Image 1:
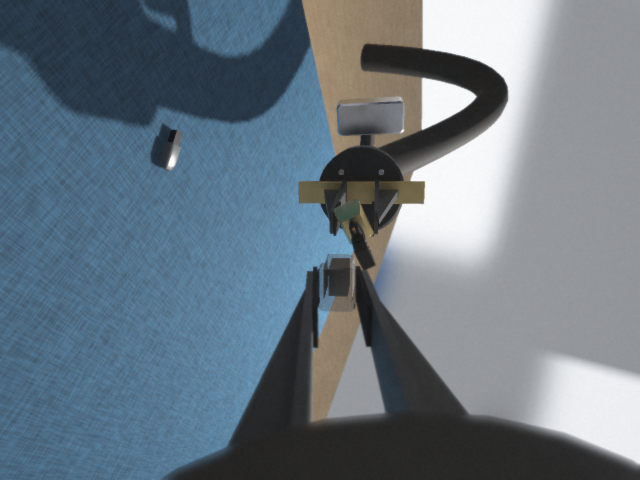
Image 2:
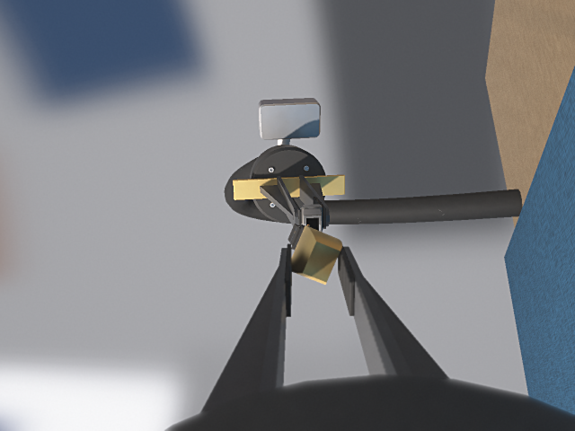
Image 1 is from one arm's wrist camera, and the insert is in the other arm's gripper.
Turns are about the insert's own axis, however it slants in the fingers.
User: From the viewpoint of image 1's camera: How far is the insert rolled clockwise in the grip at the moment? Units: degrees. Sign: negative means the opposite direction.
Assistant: -25
